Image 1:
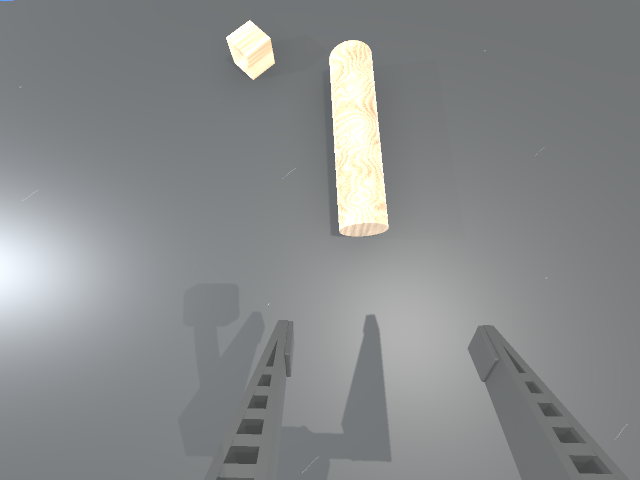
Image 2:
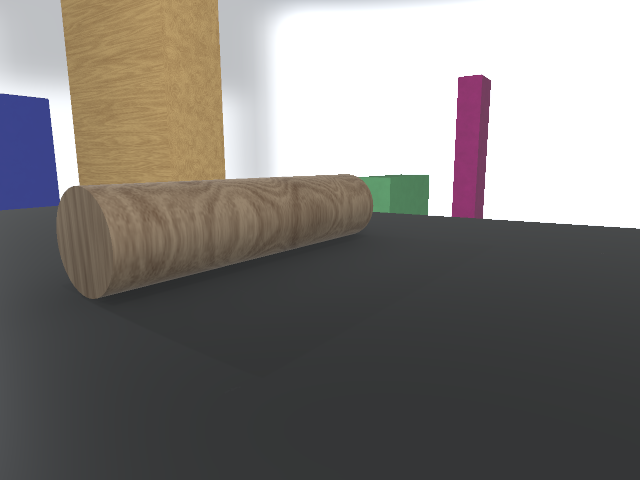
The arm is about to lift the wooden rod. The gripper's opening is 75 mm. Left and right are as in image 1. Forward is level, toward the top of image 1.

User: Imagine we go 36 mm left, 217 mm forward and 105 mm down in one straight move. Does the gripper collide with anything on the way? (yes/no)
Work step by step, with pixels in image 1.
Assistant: Path of the gripper's tip: [382, 334] to [309, 82]
Height above the table: 105 mm to -1 mm
After 154 mm, a finger hits the wooden rod at [374, 146].
Answer: yes
